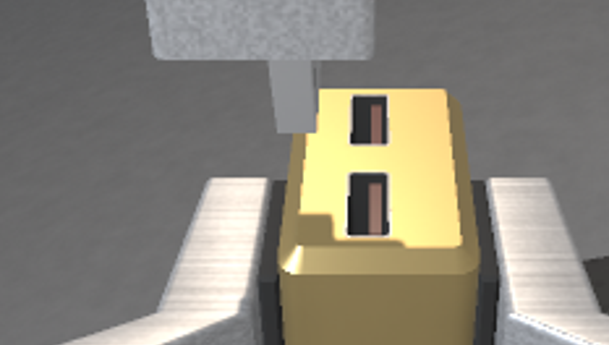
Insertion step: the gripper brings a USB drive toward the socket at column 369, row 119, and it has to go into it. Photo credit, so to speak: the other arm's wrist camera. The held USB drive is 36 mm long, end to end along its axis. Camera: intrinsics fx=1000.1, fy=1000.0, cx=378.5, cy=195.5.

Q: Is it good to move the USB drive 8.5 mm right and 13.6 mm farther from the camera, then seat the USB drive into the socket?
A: No. Tilt the USB drive's back end 11.0 degrees farther from the camera, pivoting on its tip. Then make that move, and slide it straight in.
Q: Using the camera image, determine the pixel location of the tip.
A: (299, 98)
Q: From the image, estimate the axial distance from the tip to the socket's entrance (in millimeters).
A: 11.9
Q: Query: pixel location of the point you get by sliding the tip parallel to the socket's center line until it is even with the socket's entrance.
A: (304, 181)
